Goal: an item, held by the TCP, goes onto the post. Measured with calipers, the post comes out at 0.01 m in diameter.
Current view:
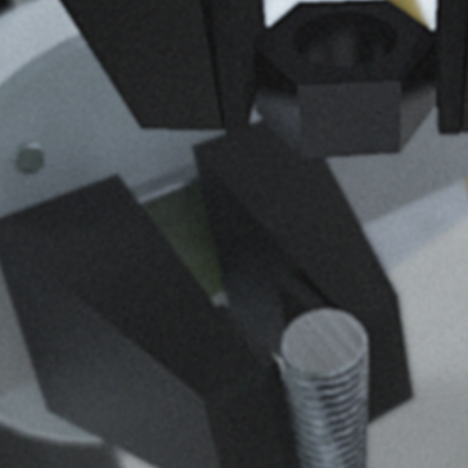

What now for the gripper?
Move the item 3 mm left and 4 mm towards the camera. Then push it straight on.
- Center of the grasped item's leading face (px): (347, 109)
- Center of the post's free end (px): (324, 340)
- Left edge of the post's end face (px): (282, 342)
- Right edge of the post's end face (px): (365, 337)
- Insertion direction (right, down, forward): [-0.01, 0.85, 0.52]
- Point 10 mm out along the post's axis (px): (321, 277)
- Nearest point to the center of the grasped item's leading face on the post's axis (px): (314, 132)
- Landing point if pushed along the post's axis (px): (352, 313)
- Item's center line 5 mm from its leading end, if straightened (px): (346, 68)
